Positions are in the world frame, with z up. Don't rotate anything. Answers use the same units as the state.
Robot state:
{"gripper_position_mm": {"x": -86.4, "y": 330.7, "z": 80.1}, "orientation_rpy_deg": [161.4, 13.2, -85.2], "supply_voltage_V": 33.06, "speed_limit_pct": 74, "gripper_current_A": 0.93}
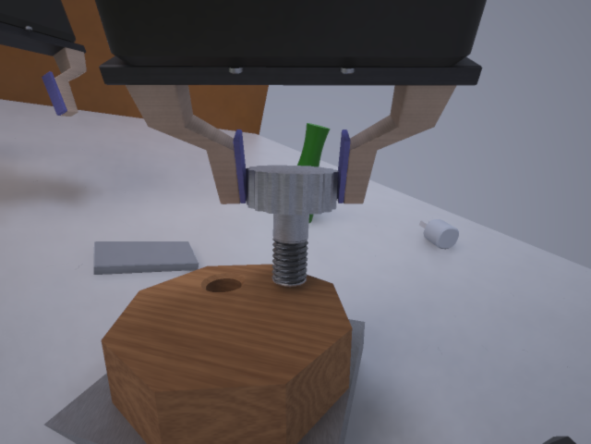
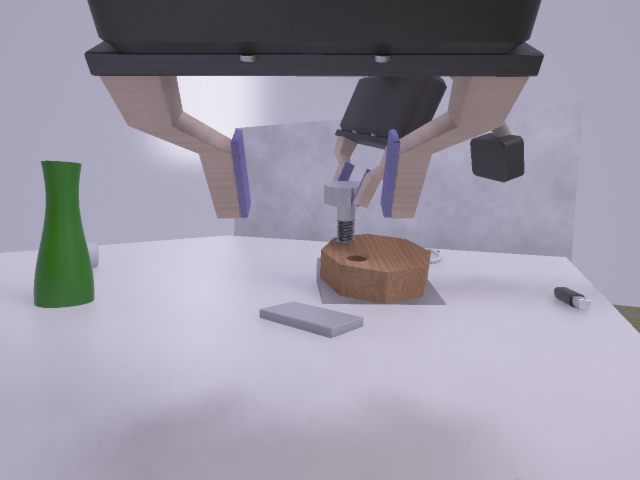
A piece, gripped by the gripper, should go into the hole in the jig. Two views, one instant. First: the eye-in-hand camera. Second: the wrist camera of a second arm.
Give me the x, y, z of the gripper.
{"x": -86.4, "y": 330.7, "z": 80.1}
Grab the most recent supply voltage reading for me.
33.06 V
